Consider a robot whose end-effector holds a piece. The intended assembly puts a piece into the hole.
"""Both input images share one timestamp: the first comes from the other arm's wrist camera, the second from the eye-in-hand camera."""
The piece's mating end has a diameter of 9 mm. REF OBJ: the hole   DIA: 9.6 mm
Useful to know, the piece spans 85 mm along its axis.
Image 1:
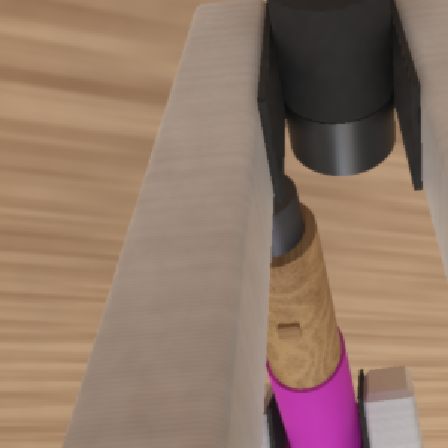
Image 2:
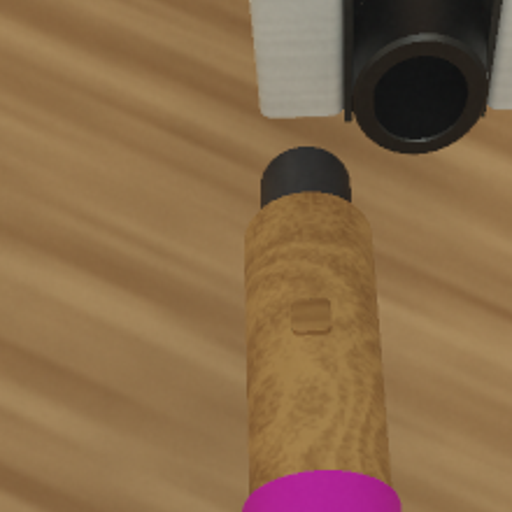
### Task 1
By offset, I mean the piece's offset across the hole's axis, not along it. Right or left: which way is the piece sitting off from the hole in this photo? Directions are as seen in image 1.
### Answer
left
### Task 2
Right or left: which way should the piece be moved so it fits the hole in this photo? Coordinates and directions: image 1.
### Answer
right
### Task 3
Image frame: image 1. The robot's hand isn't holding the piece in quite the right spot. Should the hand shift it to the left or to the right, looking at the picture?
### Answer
It should shift it to the right.
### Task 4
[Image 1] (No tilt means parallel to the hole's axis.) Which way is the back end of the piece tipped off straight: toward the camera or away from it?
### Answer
The back end is tipped toward the camera.
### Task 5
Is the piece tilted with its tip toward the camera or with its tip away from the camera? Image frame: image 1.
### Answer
It's tilted 2° with its tip away from the camera.
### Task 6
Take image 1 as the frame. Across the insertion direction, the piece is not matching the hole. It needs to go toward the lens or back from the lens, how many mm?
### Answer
Toward the lens, 2 mm.
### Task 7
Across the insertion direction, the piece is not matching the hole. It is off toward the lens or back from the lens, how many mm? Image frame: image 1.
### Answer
Back from the lens, 2 mm.
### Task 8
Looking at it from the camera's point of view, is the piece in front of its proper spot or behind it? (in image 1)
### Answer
behind
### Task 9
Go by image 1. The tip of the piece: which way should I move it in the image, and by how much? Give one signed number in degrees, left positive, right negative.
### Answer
-2°
